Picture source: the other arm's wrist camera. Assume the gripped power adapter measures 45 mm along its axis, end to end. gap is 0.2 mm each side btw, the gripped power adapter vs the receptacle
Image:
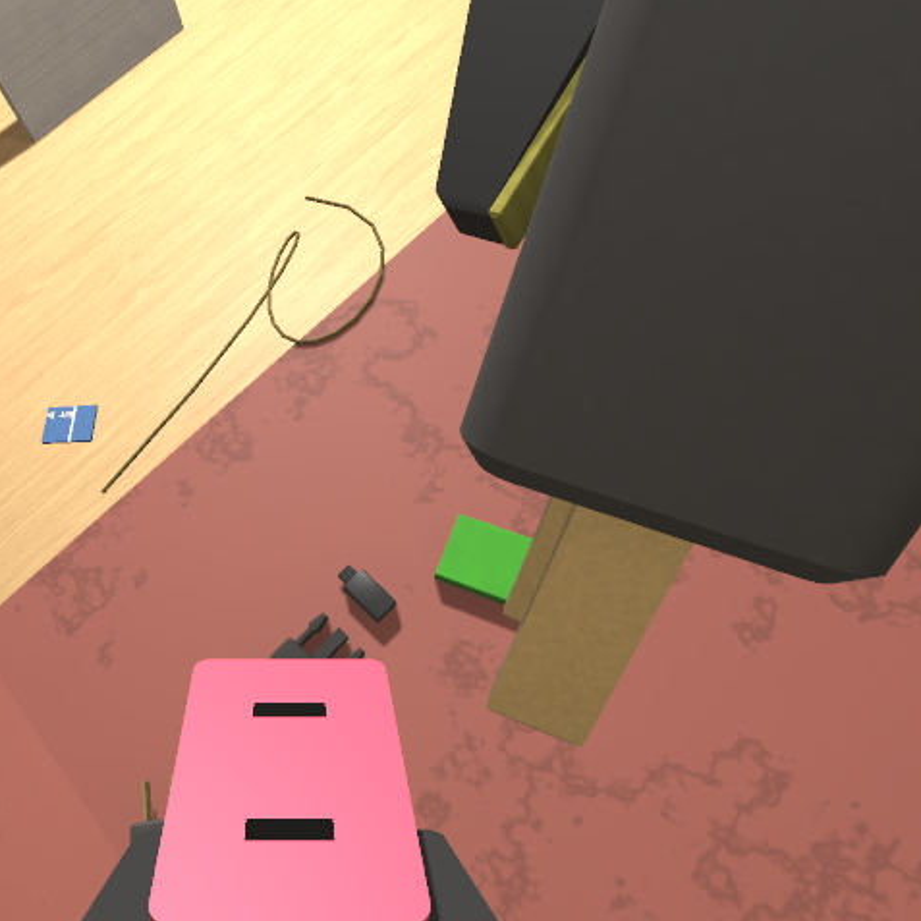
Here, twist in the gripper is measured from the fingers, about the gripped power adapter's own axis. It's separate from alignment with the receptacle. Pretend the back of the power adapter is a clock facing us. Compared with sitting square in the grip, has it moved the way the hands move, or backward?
It has moved backward, 26°.
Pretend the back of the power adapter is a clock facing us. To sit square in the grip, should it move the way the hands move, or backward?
It should move the way the hands move, 26°.
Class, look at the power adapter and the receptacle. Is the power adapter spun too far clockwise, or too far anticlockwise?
clockwise
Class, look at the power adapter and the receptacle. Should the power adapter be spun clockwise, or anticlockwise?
anticlockwise
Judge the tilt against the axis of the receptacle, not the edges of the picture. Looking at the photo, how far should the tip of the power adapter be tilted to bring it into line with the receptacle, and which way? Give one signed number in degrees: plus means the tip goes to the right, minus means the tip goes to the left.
12°
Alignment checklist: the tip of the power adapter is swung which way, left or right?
left
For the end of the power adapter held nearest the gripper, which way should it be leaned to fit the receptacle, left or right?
left
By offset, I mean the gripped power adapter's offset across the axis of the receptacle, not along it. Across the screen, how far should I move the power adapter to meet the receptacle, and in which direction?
18.4 mm to the left
